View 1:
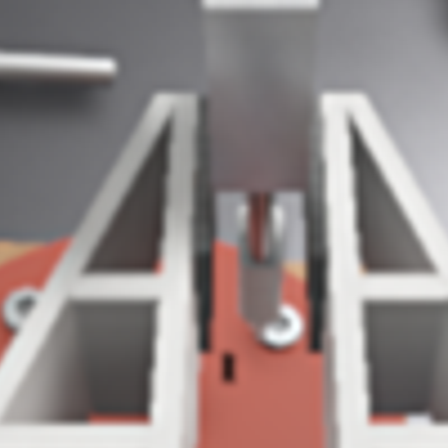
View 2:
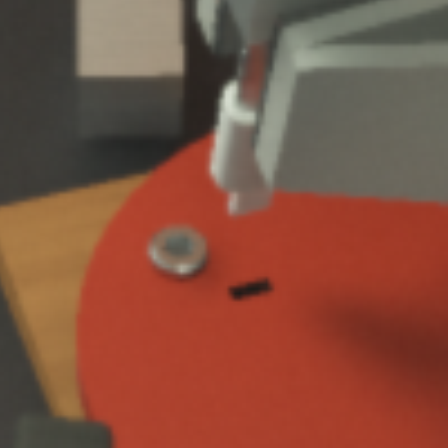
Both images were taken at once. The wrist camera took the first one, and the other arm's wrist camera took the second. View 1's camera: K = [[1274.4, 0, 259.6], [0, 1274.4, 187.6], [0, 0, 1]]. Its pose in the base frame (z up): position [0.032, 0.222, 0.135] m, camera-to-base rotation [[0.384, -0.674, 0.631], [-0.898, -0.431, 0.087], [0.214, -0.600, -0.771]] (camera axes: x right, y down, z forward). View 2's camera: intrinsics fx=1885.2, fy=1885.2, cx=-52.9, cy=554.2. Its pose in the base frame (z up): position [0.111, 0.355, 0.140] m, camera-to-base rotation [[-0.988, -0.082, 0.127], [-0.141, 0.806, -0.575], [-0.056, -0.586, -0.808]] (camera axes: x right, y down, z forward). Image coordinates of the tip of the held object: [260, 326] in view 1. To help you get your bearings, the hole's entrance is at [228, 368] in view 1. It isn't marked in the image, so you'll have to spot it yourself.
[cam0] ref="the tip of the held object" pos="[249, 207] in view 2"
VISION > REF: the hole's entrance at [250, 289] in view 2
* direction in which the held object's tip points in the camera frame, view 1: [0.00, 0.64, 0.77]
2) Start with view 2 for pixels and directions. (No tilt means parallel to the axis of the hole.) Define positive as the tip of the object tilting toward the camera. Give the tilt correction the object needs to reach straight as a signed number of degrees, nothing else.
7
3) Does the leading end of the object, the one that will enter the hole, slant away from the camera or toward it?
away
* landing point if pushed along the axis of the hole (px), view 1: [251, 367]
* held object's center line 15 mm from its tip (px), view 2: [271, 105]
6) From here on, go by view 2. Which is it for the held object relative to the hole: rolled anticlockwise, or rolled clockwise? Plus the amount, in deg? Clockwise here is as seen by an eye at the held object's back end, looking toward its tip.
Can't tell exactly from this view: somewhere between 15° clockwise and 19° anticlockwise. I'd look again from closer, or from another side.
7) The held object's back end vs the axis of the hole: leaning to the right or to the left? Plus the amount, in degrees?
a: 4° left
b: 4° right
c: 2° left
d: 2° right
d
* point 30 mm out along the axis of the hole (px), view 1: [259, 210]
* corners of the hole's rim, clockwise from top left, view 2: [227, 287], [268, 278], [274, 291], [233, 300]
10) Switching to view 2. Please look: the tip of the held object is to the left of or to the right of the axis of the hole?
left
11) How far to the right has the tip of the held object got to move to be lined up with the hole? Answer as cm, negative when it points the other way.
0.14
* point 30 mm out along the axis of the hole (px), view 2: [291, 54]
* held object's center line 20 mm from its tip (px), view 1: [260, 212]
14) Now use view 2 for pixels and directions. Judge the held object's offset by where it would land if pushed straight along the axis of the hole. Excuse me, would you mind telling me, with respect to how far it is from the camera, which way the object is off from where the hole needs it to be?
Too far from the camera
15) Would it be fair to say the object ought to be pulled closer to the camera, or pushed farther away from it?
pulled
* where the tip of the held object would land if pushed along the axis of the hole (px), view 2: [239, 269]
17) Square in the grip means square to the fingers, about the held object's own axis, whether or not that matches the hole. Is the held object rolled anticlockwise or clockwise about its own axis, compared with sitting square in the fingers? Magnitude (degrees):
Can't tell exactly from this view: somewhere between 6° clockwise and 28° anticlockwise. I'd look again from closer, or from another side.
